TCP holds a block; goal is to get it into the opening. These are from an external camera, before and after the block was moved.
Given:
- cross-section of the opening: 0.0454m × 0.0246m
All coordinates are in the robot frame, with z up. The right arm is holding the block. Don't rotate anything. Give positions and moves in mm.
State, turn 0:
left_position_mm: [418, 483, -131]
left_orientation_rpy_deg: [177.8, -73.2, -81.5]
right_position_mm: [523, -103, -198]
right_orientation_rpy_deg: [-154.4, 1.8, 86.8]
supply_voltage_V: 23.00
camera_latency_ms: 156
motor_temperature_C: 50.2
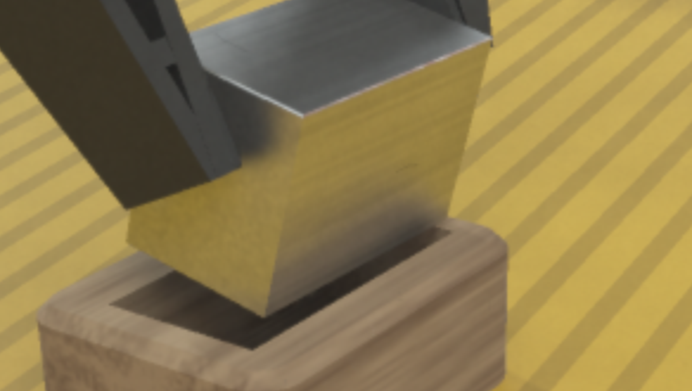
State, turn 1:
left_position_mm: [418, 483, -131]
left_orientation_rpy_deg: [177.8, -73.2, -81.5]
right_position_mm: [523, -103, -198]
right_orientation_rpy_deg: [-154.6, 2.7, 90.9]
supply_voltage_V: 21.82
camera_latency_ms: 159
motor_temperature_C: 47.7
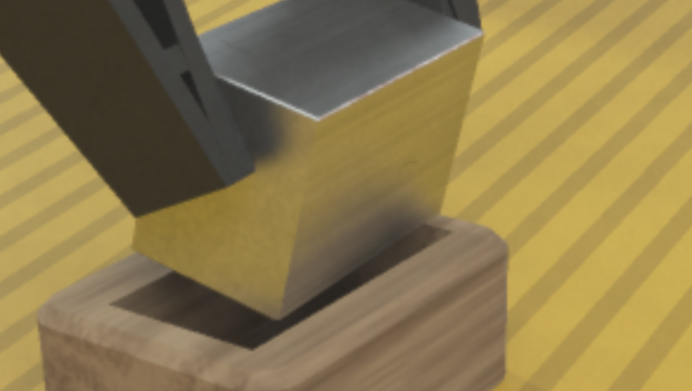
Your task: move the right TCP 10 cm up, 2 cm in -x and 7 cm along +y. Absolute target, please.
[503, -33, -98]
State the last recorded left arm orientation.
[177.8, -73.2, -81.5]
